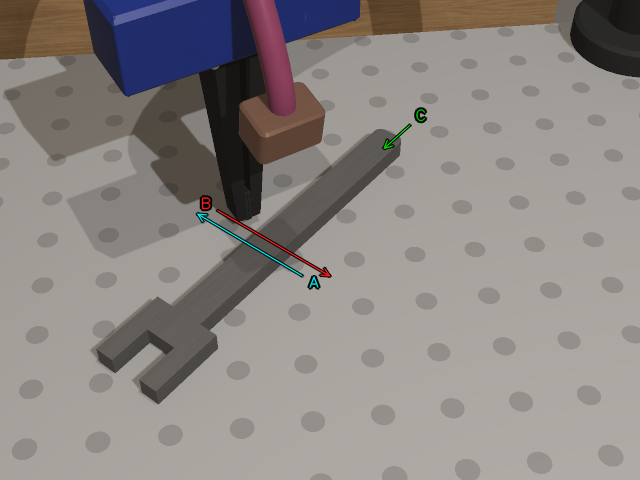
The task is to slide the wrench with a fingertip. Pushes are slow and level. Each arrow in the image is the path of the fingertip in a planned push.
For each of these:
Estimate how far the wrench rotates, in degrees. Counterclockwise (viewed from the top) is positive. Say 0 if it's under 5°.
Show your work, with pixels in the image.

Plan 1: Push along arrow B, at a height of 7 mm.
Center of mass: (261, 255)
Path: (217, 210) to (329, 275)
Looking along the push, its line passes 11 mm left of the center of mass.
Pushing on the left turns it clockwise.
Answer: -26
